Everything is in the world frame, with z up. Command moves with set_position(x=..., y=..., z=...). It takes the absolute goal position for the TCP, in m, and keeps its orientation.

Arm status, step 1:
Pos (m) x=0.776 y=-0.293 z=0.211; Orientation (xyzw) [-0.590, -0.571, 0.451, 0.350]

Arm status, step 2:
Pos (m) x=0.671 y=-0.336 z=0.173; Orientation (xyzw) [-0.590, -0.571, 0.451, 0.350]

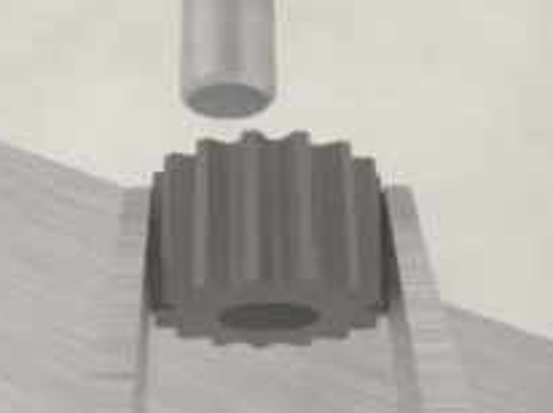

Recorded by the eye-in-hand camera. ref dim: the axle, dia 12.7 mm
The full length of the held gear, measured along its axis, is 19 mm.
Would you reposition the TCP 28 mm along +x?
set_position(x=0.699, y=-0.336, z=0.173)
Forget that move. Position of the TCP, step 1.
x=0.776 y=-0.293 z=0.211
